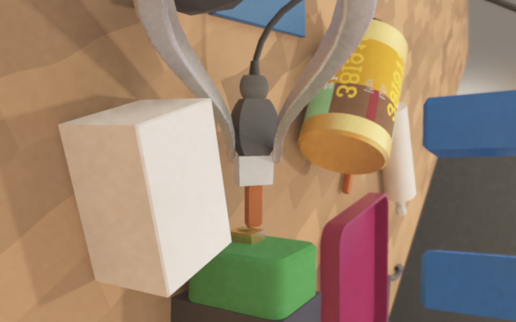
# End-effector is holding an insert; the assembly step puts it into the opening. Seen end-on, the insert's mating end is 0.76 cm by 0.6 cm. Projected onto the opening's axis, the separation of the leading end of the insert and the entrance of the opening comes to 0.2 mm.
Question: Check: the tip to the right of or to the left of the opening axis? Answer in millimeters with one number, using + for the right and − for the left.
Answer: 2.9

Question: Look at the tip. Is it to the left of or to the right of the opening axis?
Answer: right

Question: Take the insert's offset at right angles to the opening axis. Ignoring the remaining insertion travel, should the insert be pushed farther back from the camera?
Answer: No.

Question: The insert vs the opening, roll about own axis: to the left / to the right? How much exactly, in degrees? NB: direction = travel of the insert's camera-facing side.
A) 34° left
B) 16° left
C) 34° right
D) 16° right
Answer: A
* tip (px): (253, 226)
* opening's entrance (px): (246, 230)
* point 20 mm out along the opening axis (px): (247, 181)
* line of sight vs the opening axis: 78°
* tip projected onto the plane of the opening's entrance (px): (253, 226)
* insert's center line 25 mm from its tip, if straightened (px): (254, 168)
